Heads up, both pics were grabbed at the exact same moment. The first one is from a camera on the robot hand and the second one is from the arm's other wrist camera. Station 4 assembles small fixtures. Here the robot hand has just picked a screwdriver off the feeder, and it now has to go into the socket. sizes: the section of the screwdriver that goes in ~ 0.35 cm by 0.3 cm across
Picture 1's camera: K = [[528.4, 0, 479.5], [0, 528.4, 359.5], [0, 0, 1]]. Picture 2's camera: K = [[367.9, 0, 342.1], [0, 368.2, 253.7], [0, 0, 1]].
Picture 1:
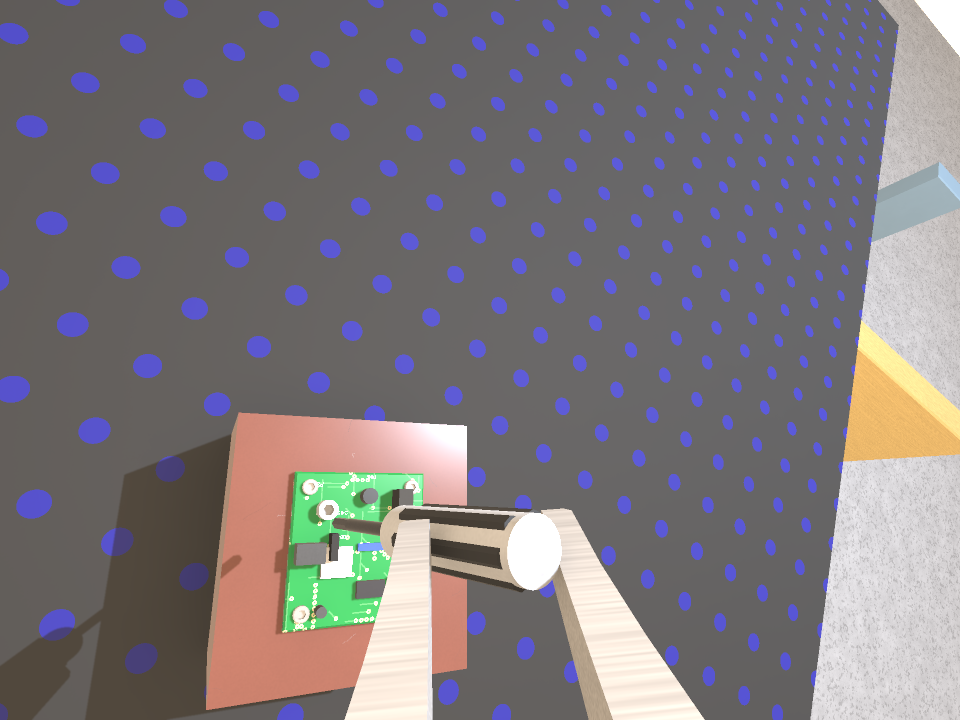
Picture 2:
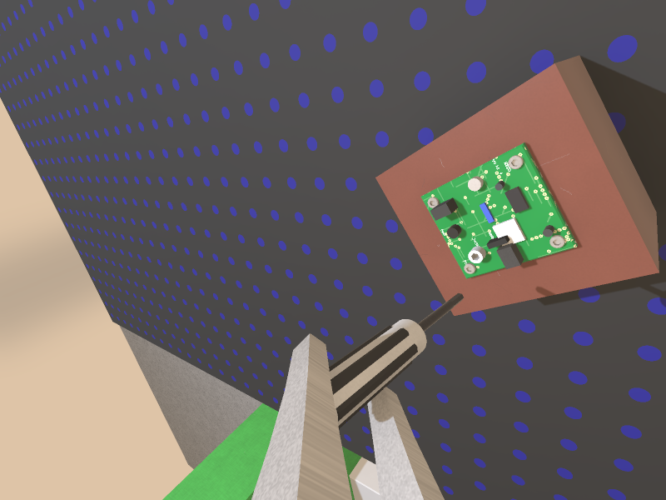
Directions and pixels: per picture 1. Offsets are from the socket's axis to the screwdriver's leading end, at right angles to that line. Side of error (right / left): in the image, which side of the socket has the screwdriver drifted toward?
Left
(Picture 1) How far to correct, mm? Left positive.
-3.8 mm
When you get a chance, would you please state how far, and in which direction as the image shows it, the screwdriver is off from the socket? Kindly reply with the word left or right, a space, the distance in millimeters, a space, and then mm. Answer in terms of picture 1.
left 3.8 mm
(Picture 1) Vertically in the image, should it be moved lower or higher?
Higher
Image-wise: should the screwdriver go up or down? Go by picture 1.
Up
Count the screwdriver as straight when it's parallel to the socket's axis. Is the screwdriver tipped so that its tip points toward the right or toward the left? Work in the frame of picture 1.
Its tip points toward the left.
